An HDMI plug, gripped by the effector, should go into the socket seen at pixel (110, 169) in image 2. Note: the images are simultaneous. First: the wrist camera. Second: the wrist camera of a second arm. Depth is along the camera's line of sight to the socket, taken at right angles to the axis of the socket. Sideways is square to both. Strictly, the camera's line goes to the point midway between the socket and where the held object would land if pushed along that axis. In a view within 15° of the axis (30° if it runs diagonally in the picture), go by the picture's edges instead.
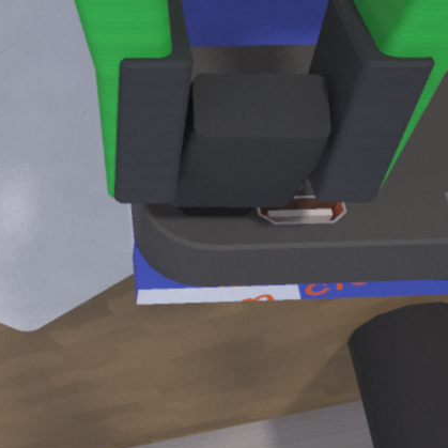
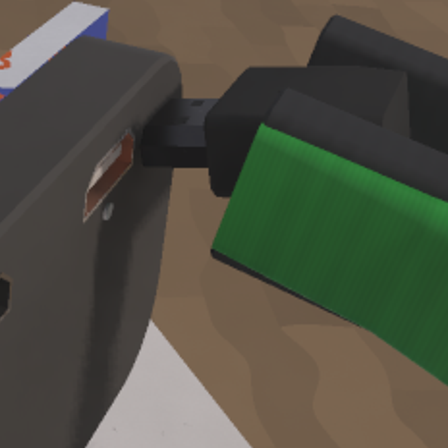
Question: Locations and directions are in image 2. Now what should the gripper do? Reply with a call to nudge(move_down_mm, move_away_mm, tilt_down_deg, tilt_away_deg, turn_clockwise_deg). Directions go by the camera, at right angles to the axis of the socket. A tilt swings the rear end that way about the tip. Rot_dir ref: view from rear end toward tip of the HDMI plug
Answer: nudge(6.1, -14.0, 13, 7, -2)
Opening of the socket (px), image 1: [301, 209]
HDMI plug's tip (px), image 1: [215, 204]
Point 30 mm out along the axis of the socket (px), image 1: [371, 60]
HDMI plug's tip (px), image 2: [158, 128]
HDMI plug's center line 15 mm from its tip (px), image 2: [278, 129]
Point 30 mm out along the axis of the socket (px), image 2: [379, 241]
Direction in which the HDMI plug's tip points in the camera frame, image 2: [-0.90, 0.00, 0.44]
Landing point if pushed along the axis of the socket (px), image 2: [153, 127]
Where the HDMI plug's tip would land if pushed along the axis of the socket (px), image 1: [214, 207]
